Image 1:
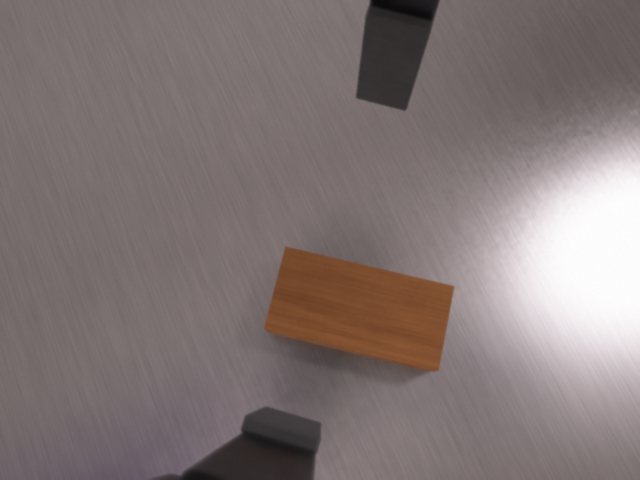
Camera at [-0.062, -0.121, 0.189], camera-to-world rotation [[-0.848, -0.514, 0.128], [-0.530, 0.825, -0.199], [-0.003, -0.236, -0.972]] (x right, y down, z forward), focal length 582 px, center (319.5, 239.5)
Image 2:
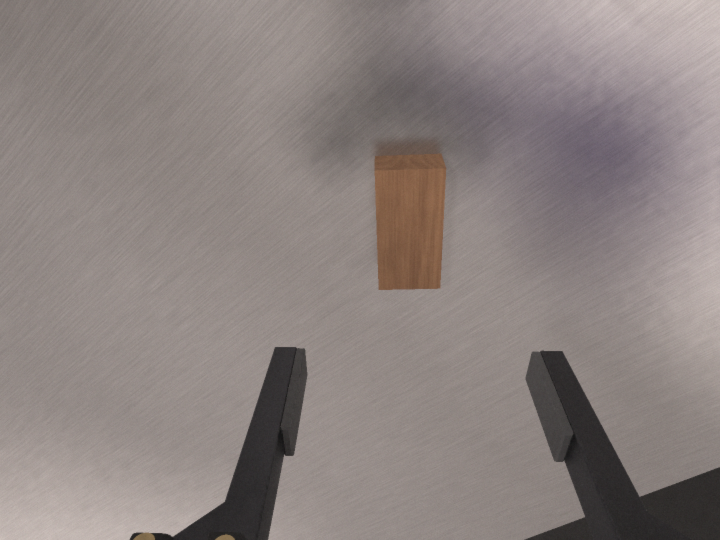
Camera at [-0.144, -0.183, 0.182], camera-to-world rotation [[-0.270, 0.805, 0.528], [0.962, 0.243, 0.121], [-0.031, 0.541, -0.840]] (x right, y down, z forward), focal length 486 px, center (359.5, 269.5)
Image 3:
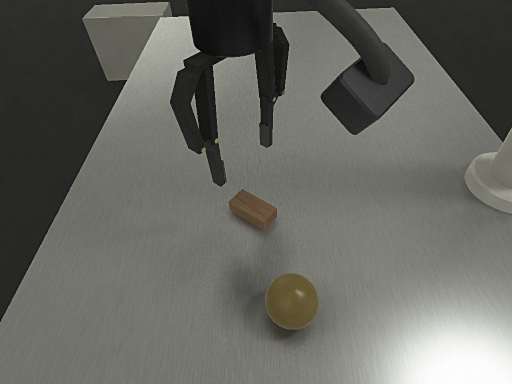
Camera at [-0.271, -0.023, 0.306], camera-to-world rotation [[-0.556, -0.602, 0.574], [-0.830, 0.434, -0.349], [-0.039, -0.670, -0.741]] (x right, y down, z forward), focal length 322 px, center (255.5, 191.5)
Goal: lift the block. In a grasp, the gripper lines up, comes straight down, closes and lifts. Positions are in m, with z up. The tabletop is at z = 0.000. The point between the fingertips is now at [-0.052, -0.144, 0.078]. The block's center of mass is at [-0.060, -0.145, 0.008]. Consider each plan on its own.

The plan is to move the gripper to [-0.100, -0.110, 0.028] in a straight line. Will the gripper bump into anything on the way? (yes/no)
no

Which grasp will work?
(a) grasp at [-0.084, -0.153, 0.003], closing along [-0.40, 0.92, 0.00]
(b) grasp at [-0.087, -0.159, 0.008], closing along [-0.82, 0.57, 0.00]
(a)

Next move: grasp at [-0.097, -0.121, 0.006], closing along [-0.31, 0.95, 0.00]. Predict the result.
A finger hits the block on the way in.

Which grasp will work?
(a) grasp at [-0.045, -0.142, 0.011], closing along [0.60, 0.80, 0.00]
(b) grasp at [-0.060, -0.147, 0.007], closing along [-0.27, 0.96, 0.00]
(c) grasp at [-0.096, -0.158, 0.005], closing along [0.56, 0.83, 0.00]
(b)

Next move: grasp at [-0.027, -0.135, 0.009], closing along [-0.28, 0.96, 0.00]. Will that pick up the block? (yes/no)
no

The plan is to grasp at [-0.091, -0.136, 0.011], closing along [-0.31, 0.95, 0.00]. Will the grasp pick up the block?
No.

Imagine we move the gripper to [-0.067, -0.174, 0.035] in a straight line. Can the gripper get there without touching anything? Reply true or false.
true

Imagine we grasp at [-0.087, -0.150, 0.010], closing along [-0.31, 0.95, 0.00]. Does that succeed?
Yes

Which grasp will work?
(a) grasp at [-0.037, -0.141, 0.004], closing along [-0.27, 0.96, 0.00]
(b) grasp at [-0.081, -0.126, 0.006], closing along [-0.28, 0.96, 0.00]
(a)
